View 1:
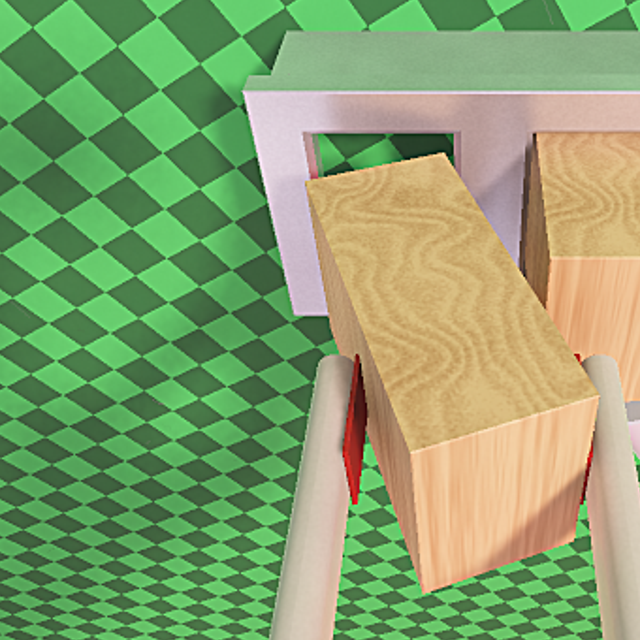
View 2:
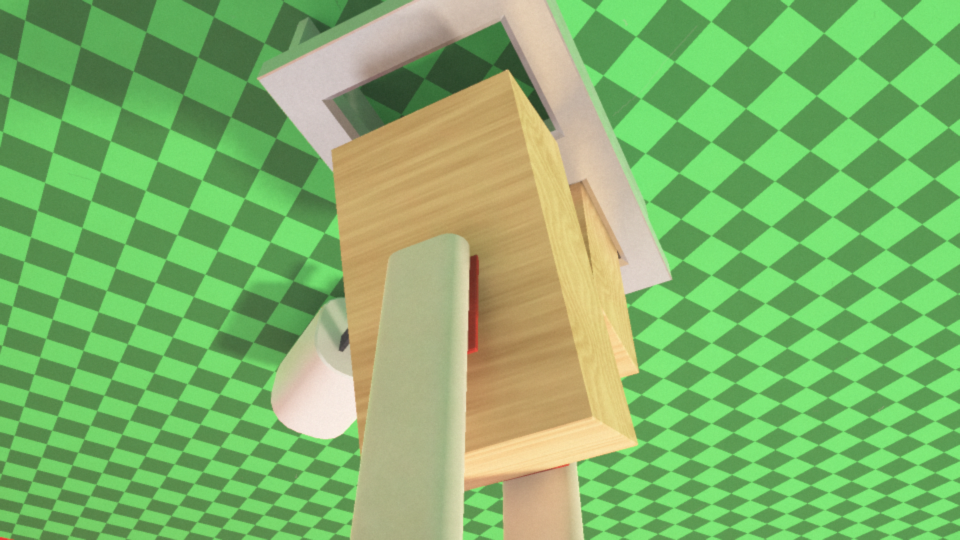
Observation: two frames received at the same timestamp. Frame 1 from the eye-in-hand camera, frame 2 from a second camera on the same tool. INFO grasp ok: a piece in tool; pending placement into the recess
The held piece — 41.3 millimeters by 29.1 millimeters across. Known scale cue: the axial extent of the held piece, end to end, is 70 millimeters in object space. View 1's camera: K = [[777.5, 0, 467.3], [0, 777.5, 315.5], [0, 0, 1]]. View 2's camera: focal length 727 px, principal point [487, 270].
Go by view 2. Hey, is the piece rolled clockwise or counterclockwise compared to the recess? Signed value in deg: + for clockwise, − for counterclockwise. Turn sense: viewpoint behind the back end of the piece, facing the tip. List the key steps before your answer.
Across its tip, its midline runs from [368, 179] to [534, 108]
Matched to the recess, that would run from [368, 180] to [534, 108]
So it's rolled about 0°
Answer: 0
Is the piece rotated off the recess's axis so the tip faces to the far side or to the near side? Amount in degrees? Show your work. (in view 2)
If it were straight, the piece would be seen about 36° from end-on
It's seen about 54° from end-on
Its back end leans 54 - 36 = 18° to the far side, so its tip points to the near side
Answer: near side, 18°
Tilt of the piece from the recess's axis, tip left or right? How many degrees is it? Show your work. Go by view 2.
Tip at [448, 145]
50 mm back along its center line: [487, 358]
If it were straight, that would be at [437, 317]
The difference has a component of 55.6 px right
At about 5.55 px/mm, that's 55.6 / 5.55 = 10.0 mm
Its back end leans asin(10.0 / 50) = 12° that way, so its tip points left
Answer: left, 12°
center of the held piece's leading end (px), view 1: [383, 245]
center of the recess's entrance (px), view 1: [389, 217]
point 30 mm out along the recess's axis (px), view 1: [379, 307]
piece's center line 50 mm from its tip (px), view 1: [461, 412]
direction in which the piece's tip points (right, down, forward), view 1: [-0.35, -0.65, 0.67]
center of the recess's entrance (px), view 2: [445, 118]
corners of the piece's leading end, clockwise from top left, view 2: [331, 149], [507, 68], [557, 142], [401, 206]
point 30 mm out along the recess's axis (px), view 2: [440, 202]
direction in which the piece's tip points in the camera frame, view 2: [-0.17, -0.88, 0.44]
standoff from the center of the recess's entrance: 11.9 mm
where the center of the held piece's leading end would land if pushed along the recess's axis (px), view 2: [450, 115]
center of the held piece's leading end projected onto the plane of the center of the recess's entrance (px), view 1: [387, 212]
